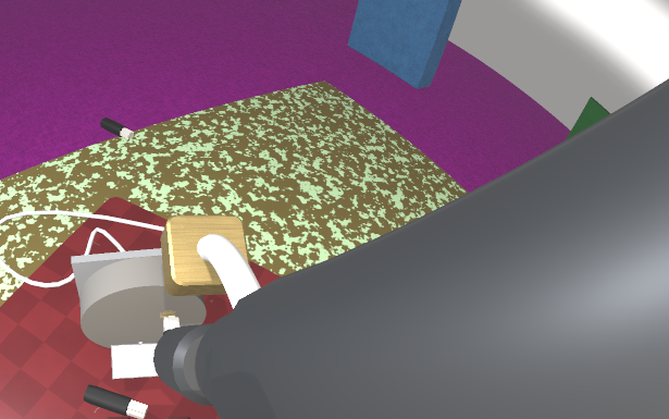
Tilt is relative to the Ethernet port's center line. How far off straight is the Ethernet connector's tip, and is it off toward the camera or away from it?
10°, away from the camera

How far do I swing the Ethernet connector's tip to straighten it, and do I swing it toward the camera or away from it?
10°, toward the camera

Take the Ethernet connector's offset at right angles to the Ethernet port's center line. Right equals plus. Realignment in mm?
-1 mm

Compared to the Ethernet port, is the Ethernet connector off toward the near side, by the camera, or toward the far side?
Toward the far side, 3 mm.

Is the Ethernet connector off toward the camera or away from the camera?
away from the camera

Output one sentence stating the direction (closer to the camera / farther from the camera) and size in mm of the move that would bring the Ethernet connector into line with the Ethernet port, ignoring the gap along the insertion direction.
Move it 3 mm closer to the camera.
